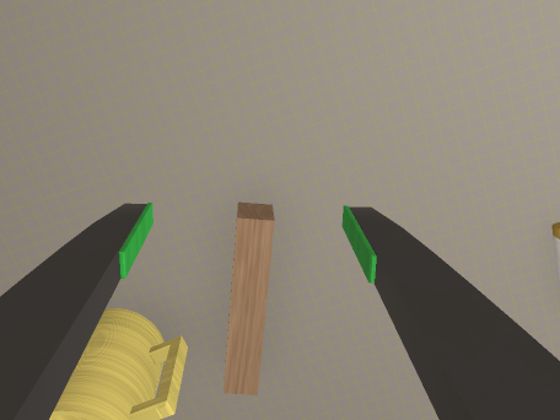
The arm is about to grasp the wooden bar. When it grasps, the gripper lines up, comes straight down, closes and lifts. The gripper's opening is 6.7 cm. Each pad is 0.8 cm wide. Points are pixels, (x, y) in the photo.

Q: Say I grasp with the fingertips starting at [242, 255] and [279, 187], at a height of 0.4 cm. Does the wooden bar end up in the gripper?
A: No.
